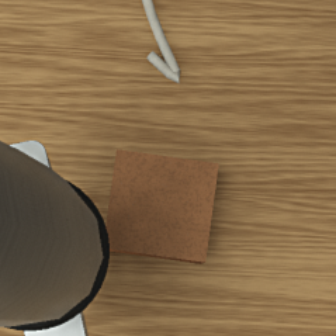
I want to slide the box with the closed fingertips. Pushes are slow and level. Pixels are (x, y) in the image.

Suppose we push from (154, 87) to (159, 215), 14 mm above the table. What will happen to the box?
It slides along with almost no turn.
